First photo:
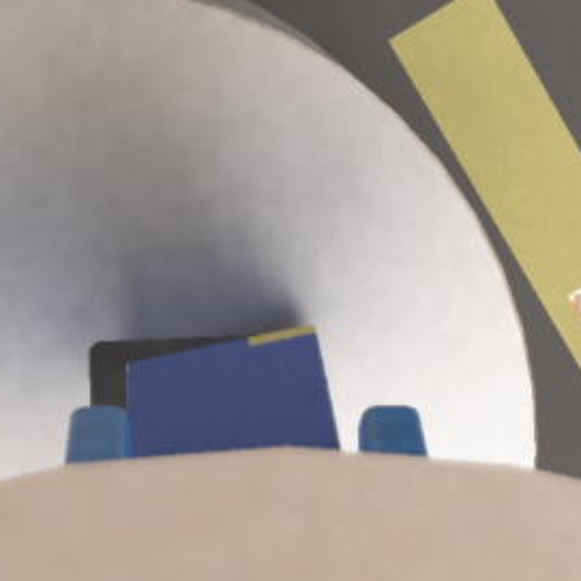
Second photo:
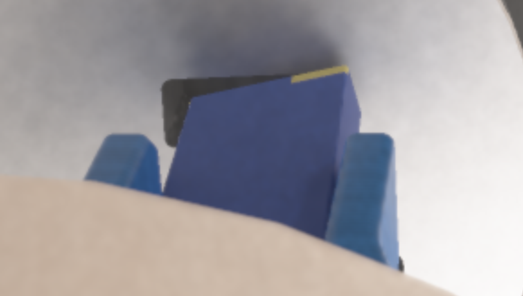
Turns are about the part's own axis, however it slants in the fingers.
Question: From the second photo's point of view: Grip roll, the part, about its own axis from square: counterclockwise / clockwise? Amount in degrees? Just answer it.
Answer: counterclockwise, 12°
